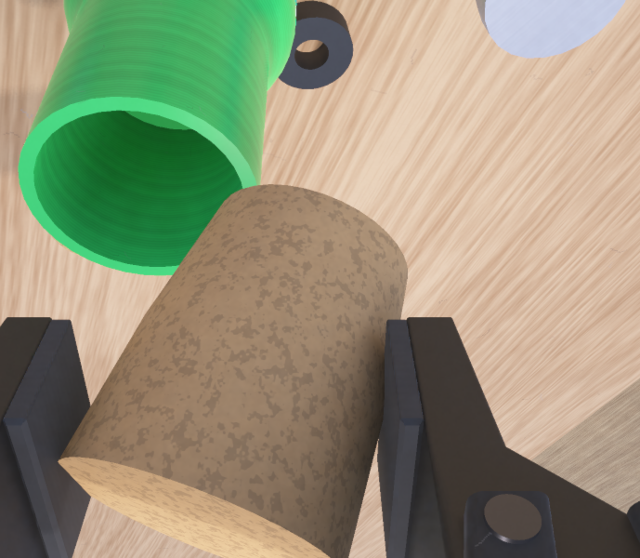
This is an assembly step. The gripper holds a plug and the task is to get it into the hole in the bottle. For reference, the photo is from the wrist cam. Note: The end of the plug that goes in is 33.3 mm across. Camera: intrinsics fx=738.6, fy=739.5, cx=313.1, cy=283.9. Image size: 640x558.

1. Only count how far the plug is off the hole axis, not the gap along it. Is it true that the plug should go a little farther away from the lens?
Yes
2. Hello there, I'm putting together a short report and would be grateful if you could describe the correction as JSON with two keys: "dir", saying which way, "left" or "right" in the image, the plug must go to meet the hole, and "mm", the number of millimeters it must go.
{"dir": "left", "mm": 26.3}
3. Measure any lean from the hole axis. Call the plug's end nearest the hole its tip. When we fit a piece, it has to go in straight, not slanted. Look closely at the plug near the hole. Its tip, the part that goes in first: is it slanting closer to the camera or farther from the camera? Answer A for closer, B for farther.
A
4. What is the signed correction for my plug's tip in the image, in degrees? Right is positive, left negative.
-16.7°
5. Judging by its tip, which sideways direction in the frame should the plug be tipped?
Left
